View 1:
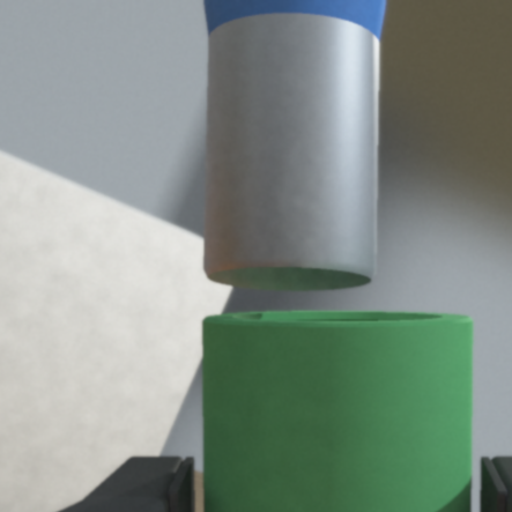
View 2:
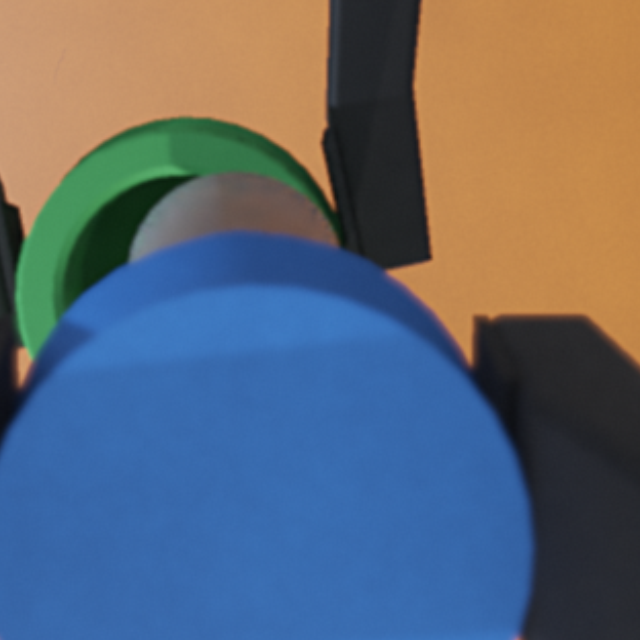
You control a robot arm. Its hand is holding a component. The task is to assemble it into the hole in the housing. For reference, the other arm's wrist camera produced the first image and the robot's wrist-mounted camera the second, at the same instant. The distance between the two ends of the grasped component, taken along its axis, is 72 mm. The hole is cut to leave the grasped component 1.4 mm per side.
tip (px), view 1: (289, 279)
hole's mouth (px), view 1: (337, 316)
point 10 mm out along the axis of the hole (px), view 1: (337, 226)
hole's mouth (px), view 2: (181, 293)
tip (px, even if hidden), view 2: (235, 275)
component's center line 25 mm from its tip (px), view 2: (240, 345)
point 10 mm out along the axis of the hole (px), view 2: (177, 301)
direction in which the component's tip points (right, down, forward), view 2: [-0.01, -0.13, 0.99]
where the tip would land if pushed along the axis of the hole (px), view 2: (235, 272)
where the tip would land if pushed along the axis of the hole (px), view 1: (289, 316)

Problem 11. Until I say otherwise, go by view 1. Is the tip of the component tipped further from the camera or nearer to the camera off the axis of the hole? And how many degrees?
9° nearer

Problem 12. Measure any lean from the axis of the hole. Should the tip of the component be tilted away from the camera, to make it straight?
Yes

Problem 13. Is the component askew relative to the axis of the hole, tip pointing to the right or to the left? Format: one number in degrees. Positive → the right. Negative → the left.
-1

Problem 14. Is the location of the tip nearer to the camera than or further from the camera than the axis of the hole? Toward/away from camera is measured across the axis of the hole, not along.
nearer
